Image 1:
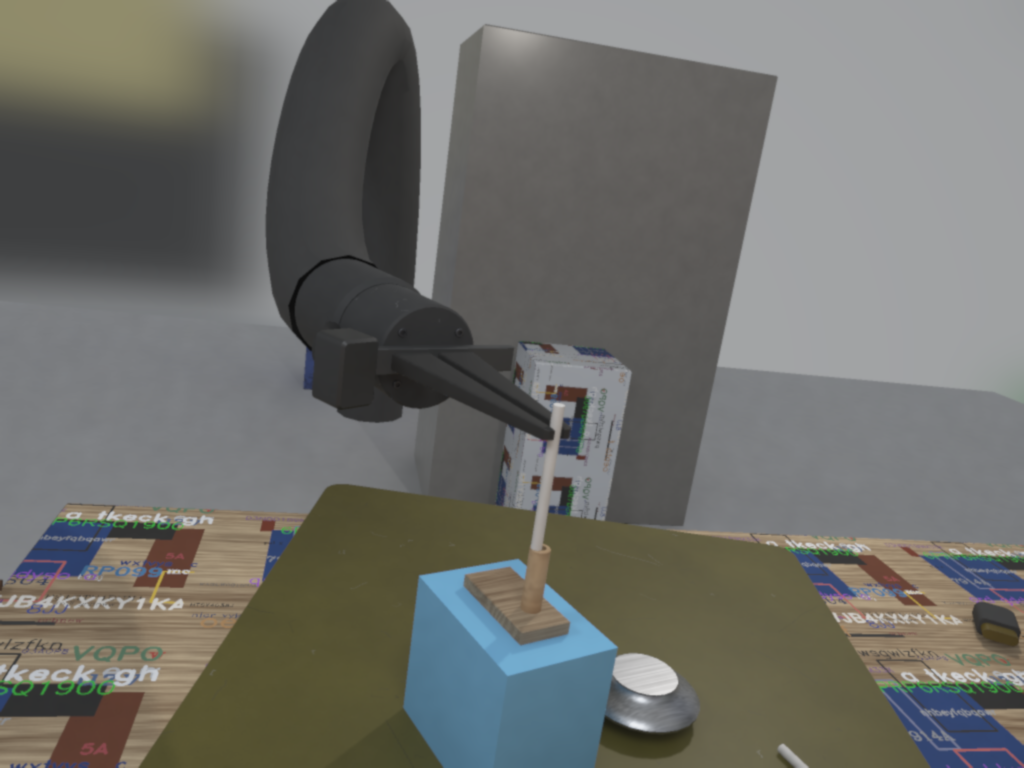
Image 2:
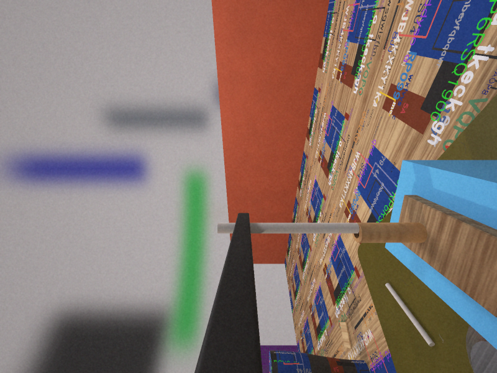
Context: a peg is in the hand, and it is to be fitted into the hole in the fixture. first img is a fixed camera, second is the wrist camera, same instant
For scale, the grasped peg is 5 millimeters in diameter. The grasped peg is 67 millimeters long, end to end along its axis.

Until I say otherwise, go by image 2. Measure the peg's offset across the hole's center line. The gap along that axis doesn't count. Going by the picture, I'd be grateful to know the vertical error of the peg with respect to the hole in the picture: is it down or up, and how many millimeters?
Up, 2.0 mm
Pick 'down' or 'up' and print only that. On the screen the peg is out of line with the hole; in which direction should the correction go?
down
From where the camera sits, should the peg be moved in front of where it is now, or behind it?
behind
